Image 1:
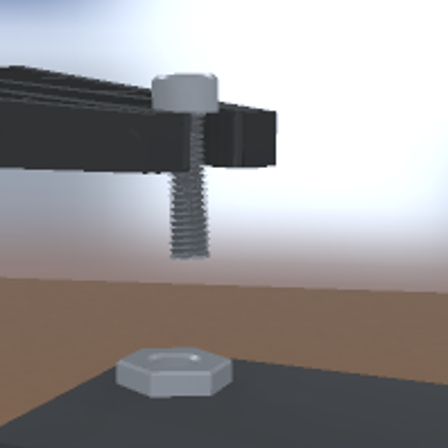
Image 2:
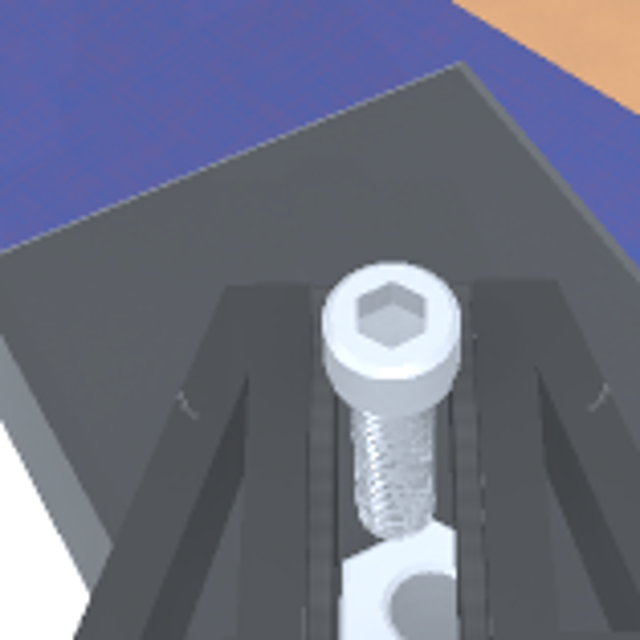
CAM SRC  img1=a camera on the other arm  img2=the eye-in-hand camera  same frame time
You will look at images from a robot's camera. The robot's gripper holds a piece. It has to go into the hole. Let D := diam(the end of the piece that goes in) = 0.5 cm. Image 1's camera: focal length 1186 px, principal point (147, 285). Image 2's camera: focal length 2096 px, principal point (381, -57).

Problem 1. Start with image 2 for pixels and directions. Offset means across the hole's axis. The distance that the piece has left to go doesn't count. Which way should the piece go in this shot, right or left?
It should go right.
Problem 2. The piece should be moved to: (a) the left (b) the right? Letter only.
b
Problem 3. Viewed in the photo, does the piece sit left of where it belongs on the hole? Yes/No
Yes
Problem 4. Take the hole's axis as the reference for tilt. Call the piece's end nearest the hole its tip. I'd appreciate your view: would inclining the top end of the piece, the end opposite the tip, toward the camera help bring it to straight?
No
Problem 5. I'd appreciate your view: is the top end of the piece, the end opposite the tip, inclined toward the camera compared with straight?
Yes
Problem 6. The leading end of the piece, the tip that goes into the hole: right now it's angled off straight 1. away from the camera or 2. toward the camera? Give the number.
1
